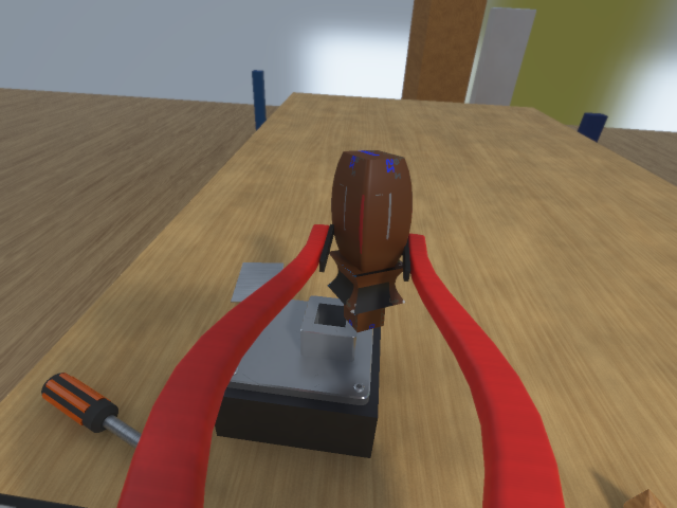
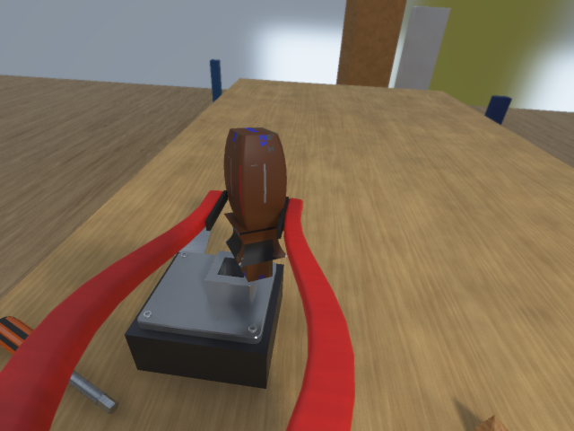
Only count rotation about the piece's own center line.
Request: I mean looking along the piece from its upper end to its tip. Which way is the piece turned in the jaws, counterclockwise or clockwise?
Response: counterclockwise
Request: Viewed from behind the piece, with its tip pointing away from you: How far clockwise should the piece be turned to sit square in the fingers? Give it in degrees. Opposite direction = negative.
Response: 31
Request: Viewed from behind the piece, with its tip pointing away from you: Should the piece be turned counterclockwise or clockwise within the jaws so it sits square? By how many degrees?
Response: clockwise, 31°
